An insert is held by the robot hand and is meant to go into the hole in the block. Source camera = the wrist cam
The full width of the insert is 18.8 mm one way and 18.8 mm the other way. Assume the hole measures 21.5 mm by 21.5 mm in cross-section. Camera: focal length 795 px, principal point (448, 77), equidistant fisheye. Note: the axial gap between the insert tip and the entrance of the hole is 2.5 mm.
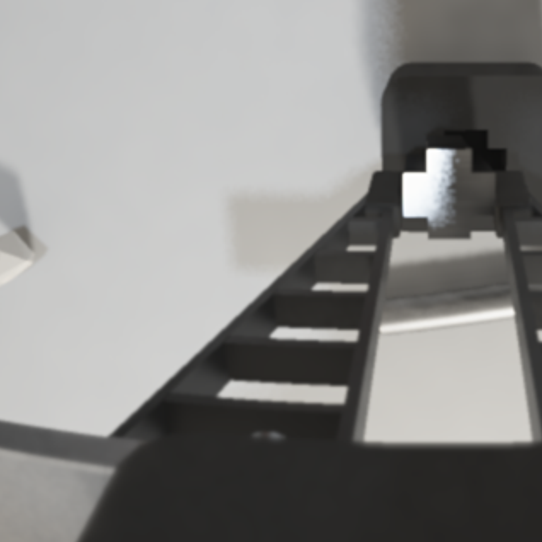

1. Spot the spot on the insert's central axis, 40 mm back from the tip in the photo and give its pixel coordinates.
(449, 193)
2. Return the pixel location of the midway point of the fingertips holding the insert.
(448, 187)
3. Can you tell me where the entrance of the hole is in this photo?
(465, 169)
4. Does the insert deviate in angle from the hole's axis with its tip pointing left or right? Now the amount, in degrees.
left, 1°
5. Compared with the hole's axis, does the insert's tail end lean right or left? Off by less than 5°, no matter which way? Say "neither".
neither
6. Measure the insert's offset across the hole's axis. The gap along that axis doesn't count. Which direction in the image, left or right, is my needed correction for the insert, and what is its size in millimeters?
Right, 6.0 mm
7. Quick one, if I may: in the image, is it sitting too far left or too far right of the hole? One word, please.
left
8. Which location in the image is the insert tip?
(443, 171)
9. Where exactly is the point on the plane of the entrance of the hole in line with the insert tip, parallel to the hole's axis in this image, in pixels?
(443, 169)
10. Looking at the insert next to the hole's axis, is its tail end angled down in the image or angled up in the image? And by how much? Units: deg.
up, 8°
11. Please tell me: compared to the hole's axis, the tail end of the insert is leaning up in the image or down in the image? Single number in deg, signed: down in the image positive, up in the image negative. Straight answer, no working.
-8
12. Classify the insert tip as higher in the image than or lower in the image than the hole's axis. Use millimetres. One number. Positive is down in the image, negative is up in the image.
-0.2
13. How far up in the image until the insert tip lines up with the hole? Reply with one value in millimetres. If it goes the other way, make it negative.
-0.2
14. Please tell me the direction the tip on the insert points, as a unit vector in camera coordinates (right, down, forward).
[-0.04, 0.00, 1.00]
